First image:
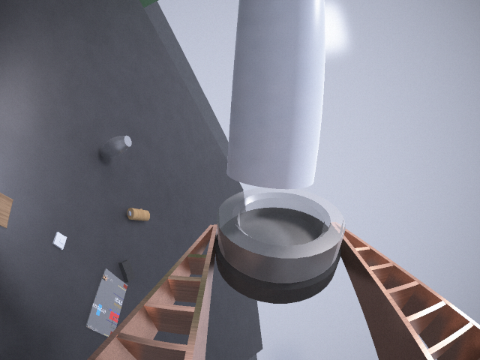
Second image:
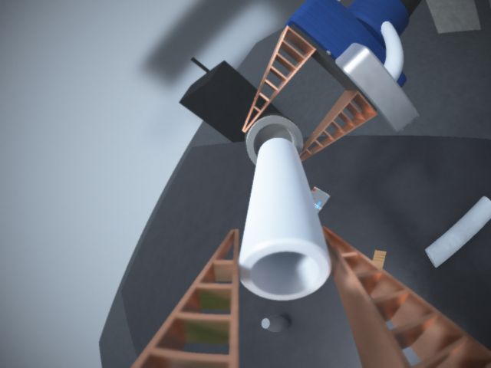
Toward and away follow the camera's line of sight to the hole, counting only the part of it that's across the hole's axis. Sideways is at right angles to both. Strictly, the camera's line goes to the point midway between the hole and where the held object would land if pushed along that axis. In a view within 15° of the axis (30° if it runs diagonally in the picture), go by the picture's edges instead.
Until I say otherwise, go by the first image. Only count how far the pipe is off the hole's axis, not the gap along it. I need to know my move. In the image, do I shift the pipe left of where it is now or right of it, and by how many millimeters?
Right of it, 5.8 mm
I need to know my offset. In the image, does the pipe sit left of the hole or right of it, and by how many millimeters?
Left of it, 5.8 mm
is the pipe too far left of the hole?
yes
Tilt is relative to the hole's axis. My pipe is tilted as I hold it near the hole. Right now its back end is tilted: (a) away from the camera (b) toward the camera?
a
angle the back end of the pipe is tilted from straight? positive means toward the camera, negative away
-8°
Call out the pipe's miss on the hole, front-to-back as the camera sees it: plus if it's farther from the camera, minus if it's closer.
+4.4 mm
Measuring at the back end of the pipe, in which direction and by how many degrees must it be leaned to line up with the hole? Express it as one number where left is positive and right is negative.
+2°
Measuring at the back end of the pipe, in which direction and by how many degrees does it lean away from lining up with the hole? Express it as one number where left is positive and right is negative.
-2°
